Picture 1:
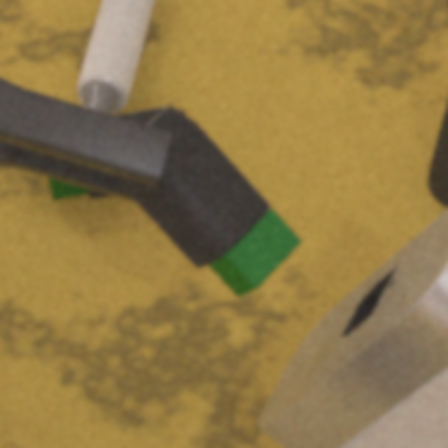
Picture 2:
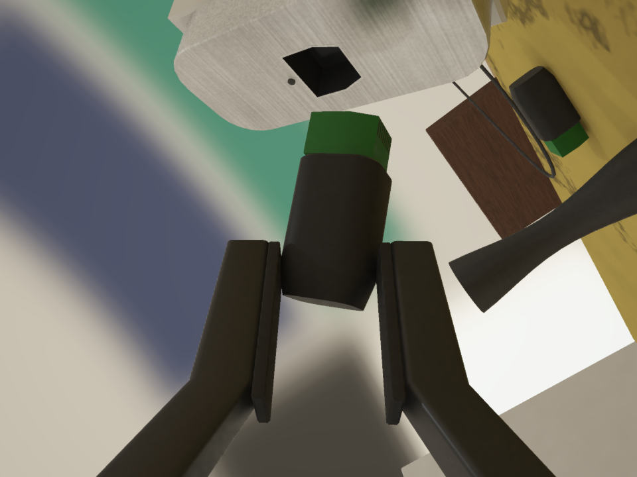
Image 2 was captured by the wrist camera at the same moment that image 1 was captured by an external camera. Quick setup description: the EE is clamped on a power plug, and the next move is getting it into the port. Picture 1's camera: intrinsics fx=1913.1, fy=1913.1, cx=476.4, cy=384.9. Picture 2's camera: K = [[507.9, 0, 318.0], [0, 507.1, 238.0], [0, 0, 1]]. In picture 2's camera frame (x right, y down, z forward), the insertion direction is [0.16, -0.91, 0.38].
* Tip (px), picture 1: [266, 272]
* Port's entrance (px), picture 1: [367, 304]
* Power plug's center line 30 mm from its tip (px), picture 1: [168, 164]
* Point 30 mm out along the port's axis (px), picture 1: [252, 217]
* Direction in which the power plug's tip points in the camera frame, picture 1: [0.64, 0.72, 0.25]
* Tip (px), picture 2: [354, 127]
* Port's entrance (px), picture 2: [324, 70]
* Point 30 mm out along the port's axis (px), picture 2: [303, 176]
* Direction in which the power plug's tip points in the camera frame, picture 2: [0.18, -0.97, 0.19]
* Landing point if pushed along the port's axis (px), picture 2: [365, 57]
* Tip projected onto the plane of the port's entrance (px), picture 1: [340, 328]
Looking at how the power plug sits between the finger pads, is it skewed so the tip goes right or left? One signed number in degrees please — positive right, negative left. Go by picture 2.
10
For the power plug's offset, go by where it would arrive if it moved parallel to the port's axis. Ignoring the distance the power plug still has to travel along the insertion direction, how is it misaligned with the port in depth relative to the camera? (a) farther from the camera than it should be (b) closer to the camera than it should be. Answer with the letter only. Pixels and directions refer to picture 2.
b
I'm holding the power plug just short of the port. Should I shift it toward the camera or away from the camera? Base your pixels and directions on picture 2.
I should shift it away from the camera.
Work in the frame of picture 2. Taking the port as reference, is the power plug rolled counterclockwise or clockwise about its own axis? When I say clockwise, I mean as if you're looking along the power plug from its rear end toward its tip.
Clockwise
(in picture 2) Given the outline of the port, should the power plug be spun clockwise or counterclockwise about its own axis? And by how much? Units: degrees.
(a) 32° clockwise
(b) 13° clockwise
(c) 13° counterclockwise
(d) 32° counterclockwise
c
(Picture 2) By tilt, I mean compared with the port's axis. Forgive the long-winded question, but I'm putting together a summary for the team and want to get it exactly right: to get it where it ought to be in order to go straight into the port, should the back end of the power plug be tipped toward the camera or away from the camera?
Toward
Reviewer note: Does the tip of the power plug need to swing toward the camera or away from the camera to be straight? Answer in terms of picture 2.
The tip needs to swing 11° away from the camera.
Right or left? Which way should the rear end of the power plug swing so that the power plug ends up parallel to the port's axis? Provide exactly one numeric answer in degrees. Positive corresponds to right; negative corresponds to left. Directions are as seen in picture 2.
0
